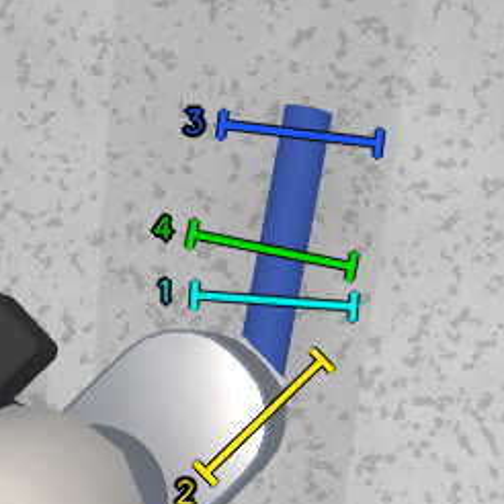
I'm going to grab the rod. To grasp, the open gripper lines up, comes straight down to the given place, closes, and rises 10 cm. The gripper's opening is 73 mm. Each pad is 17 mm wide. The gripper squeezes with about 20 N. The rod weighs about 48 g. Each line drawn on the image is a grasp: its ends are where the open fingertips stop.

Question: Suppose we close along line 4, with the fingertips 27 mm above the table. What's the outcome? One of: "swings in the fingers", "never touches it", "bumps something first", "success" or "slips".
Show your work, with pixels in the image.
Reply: Open fingertips: (191, 233) and (351, 266)
Way in: clear.
Between the pads: nothing. They close 5 mm short of it.
Answer: never touches it
